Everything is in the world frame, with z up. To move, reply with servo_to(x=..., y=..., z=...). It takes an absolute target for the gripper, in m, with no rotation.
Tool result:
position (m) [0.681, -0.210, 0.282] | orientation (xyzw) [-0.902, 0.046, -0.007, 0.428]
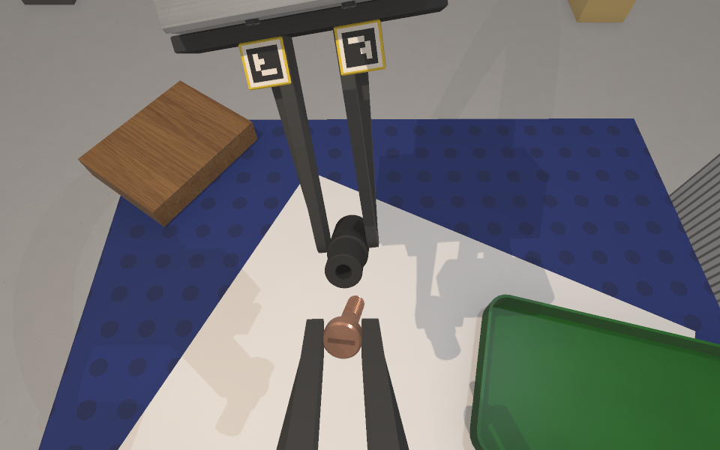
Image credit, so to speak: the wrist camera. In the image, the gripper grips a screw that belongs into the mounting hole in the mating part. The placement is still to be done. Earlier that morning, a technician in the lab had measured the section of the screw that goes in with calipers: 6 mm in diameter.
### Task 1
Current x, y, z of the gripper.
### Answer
[0.681, -0.210, 0.282]
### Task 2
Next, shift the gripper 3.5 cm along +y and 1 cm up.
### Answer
servo_to(x=0.681, y=-0.175, z=0.292)
